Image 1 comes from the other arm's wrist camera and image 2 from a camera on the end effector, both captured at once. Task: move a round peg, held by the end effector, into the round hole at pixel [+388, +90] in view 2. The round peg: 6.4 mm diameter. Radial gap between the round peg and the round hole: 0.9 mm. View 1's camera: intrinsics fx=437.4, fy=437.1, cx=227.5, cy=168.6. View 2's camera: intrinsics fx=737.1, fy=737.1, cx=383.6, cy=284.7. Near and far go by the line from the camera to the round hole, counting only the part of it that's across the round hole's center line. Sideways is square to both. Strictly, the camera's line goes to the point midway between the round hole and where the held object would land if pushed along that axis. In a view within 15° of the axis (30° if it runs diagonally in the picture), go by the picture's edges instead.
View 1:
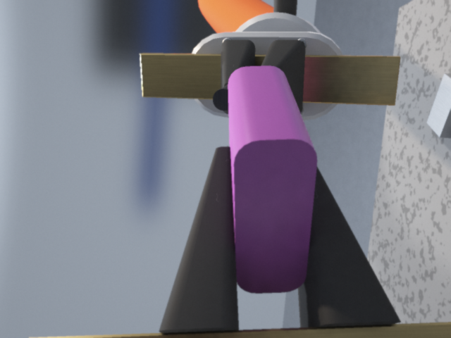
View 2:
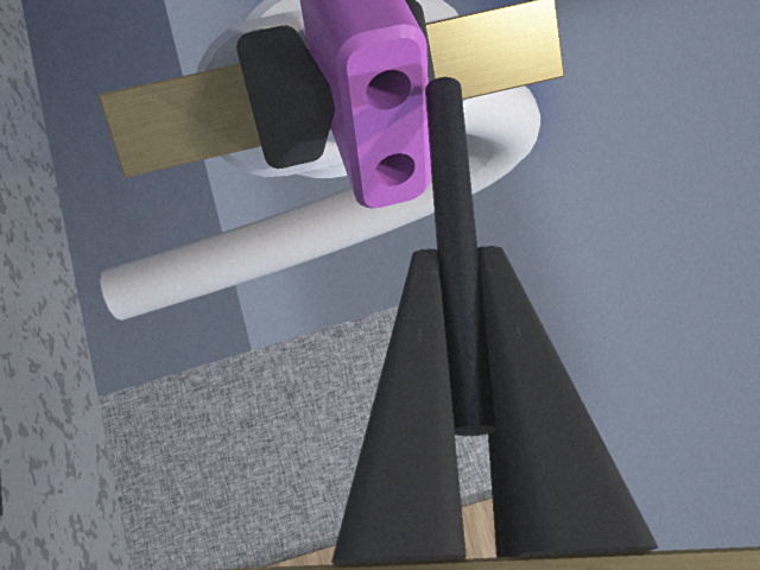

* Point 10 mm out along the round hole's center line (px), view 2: (404, 124)
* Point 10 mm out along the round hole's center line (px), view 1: (252, 89)
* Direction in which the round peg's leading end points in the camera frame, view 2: [-0.04, -0.91, 0.42]
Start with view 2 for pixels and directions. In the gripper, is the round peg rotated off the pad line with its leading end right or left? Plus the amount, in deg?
0.0°
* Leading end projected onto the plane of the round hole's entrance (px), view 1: (223, 104)
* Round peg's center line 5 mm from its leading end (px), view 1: (227, 97)
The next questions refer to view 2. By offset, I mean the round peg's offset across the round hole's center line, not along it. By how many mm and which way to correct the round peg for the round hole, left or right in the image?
8.5 mm left
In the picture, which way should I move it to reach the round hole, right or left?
left
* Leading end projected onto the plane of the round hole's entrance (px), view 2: (437, 79)
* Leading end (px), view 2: (443, 89)
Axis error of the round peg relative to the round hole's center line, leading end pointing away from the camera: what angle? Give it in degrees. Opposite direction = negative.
-9.2
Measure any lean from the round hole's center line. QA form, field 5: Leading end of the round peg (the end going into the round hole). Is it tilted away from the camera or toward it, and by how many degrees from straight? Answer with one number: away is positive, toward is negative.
-9.2°
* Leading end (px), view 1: (223, 99)
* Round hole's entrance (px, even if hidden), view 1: (255, 103)
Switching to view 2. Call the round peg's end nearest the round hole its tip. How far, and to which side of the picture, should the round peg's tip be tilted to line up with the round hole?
17.5° to the left
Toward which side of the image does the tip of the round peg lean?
Right
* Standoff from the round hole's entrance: 3.1 mm
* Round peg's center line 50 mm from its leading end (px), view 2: (467, 361)
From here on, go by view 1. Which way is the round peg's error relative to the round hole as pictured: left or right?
Left
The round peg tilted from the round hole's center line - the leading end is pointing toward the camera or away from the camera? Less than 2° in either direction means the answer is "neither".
Toward
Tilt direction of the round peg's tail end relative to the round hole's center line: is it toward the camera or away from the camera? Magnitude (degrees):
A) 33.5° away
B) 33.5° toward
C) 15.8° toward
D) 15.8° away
D
